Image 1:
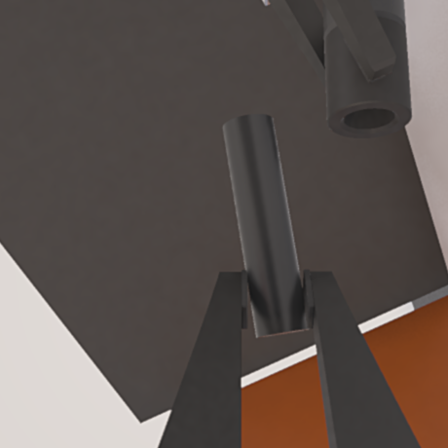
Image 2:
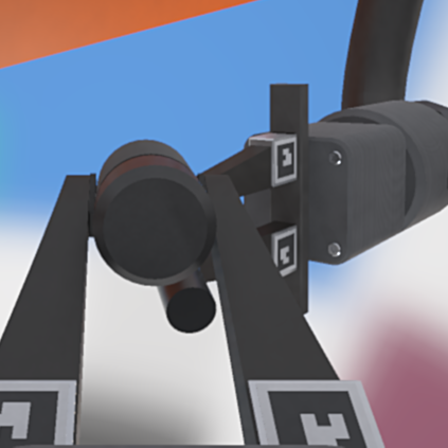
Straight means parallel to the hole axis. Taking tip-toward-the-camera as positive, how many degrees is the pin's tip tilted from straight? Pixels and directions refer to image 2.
-9.8 degrees

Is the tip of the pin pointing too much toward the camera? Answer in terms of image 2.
No

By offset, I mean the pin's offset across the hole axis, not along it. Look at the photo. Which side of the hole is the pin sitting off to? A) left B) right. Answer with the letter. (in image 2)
B

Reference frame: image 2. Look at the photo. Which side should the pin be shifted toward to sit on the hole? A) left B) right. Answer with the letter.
A

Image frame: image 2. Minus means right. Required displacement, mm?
2.7 mm

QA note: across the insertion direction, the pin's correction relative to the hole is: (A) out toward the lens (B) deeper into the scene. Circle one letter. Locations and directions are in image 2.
A

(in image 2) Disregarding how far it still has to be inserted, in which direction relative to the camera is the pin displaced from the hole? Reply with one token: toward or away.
away

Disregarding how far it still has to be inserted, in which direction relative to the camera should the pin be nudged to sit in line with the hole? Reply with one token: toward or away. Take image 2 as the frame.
toward

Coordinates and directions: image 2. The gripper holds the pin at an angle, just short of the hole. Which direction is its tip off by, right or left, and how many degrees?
Right, 3.0 degrees
